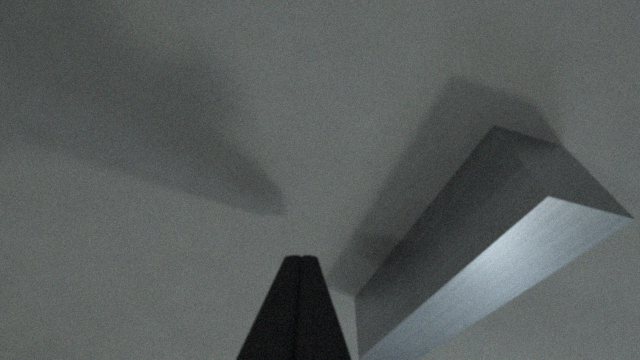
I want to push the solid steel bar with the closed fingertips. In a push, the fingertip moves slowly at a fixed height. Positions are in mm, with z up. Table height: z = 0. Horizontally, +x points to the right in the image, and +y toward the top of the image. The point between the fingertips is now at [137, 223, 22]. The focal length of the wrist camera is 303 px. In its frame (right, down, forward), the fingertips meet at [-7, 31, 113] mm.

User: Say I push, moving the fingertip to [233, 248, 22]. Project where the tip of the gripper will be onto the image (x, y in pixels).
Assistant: [607, 225]

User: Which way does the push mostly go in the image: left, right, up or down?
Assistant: right

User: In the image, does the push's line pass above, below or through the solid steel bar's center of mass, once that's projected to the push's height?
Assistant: Above it

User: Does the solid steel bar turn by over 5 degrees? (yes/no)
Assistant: yes

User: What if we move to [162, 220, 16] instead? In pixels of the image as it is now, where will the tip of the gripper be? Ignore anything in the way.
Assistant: [367, 256]

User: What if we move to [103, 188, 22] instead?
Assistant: [232, 306]

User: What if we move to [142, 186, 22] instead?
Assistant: [318, 310]

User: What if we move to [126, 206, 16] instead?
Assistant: [280, 274]
